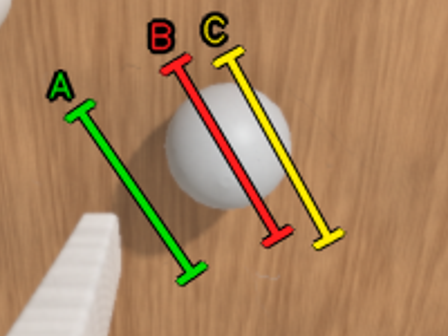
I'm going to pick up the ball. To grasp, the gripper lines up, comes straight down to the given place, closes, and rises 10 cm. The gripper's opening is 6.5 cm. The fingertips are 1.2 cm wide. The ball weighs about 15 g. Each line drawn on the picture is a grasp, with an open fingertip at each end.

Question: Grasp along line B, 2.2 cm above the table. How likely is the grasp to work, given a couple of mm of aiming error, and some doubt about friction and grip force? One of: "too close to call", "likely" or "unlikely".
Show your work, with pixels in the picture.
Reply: Open fingertips: (175, 64) and (277, 236)
Way in: clear.
The fingers overlap it by 1.5 cm from their tips.
Width at the pads: 3.5 cm
Once gripped, the pads press on it about 10° from head-on.
Weight: about 15 g
Center of mass: (228, 146), 0.0 cm horizontally from the middle of where it's gripped
The pads can hold that.
Answer: likely
